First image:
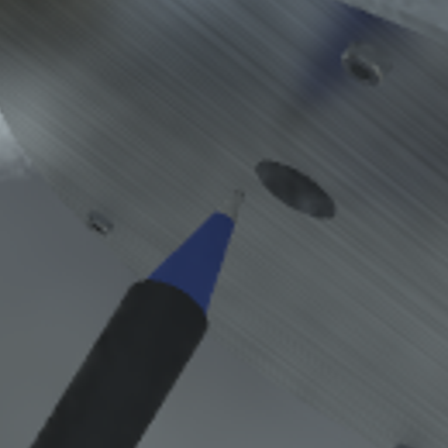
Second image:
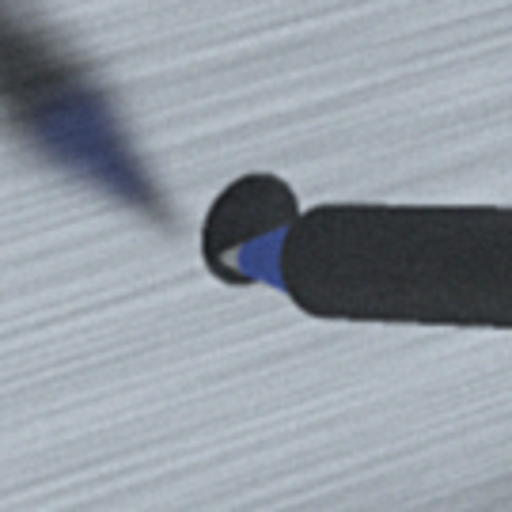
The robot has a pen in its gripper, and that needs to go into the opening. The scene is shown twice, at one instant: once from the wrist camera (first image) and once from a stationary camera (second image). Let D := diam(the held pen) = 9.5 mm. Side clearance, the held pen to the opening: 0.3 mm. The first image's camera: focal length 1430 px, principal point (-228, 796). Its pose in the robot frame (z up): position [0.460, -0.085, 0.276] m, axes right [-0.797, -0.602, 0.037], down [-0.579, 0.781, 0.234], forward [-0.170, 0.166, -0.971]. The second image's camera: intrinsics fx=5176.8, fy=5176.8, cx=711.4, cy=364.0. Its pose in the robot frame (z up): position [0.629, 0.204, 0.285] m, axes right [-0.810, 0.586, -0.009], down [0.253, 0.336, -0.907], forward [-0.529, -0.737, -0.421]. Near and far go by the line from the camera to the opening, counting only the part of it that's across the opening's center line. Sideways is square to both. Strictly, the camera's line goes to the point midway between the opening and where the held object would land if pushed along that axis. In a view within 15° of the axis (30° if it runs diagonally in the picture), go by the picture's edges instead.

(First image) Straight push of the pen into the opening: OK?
Not yet. Swing the pen's rear end 3.0° left and 17.4° away from the camera, pivoting on its leading end. Shift the pen 5 mm right and 1 mm away from the camera. Then push it straight in.
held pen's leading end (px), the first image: (240, 192)
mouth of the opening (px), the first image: (295, 190)
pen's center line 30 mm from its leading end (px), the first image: (102, 416)
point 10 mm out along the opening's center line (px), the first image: (239, 271)
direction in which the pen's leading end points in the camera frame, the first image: [0.53, -0.84, 0.13]
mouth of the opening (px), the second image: (250, 229)
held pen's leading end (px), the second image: (226, 258)
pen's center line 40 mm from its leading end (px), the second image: (494, 267)
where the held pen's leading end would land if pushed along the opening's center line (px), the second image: (202, 244)
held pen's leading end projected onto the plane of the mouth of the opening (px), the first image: (260, 163)
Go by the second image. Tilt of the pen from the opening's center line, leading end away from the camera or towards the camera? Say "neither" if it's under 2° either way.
away
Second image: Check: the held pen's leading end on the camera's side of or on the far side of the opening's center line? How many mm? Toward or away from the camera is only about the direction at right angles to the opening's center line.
camera's side, 4 mm
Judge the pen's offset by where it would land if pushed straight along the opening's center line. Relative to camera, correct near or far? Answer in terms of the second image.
Far
